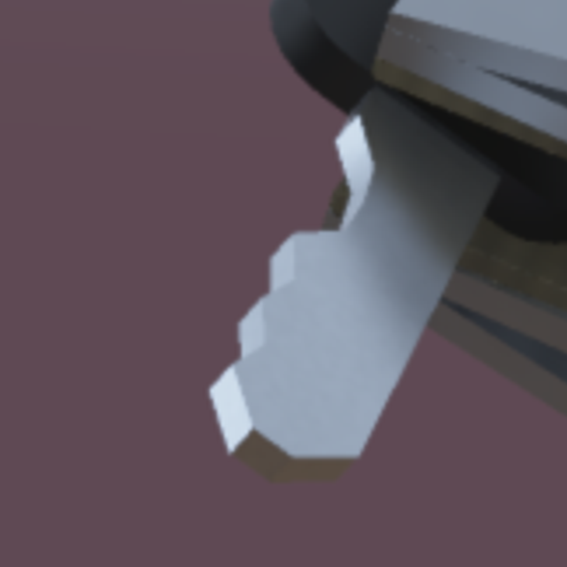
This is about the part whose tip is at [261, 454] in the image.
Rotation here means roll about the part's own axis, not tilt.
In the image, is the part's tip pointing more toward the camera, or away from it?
Toward
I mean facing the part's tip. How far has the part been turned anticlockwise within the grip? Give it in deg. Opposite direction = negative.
-19
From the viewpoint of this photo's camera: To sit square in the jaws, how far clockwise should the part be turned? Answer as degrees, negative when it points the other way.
-19
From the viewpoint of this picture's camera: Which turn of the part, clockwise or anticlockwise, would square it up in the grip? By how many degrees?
Anticlockwise, 19°
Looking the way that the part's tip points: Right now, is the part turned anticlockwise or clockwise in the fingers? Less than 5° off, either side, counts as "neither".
Anticlockwise
